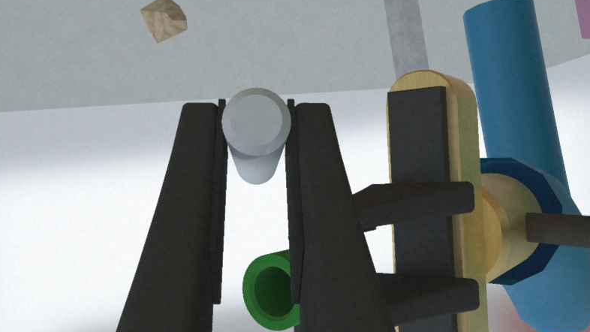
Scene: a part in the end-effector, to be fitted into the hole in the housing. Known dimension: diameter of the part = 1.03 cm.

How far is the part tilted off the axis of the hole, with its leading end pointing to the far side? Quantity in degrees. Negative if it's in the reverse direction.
37
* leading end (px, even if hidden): x=256, y=165
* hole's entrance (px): x=272, y=292
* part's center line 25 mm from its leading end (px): x=256, y=153
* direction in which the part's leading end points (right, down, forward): [-0.03, 0.11, 0.99]
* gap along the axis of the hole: 2.4 mm
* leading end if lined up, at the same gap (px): x=267, y=294
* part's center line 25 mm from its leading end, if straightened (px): x=189, y=166
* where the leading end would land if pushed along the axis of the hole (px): x=261, y=164
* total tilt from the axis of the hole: 37 deg
